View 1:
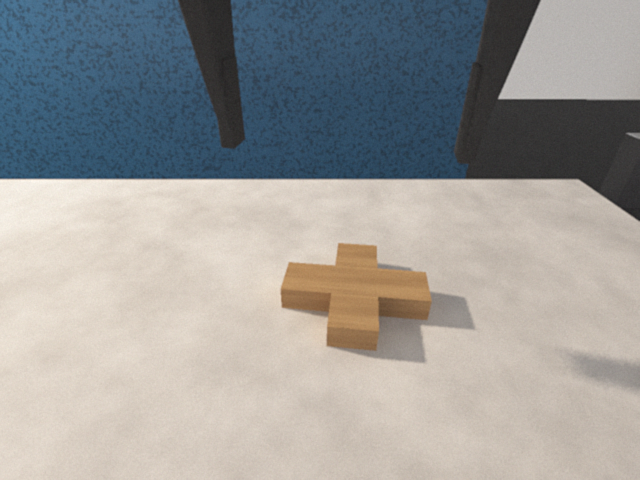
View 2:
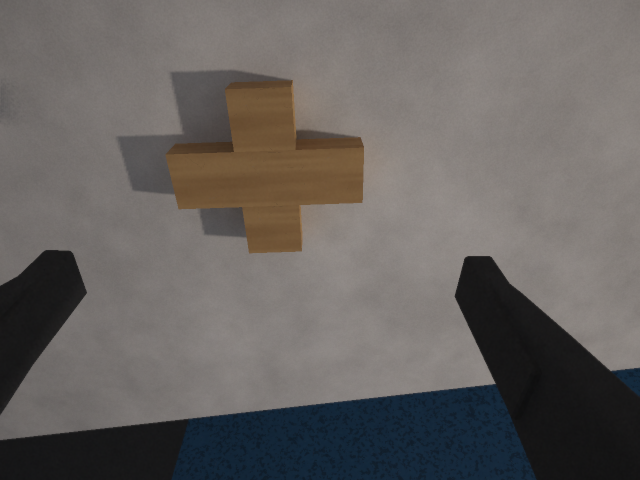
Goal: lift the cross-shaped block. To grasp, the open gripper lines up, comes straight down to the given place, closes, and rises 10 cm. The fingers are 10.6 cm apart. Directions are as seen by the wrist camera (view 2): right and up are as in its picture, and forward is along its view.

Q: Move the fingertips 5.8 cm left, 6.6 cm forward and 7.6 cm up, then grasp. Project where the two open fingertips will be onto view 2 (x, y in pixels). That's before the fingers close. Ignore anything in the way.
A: (39, 88) and (279, 94)

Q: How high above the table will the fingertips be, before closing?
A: 0.6 cm

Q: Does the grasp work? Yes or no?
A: No

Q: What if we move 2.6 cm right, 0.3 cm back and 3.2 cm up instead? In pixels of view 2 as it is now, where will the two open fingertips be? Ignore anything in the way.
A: (170, 154) and (556, 162)

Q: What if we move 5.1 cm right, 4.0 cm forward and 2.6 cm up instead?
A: (278, 195) and (555, 200)

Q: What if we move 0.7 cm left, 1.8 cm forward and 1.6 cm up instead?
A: (93, 217) and (419, 222)

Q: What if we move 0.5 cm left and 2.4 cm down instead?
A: (64, 357) and (442, 360)

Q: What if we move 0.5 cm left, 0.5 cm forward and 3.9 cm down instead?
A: (76, 406) and (437, 407)

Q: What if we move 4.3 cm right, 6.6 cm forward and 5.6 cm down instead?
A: (267, 387) and (503, 388)

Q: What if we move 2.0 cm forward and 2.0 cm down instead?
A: (118, 327) and (437, 330)
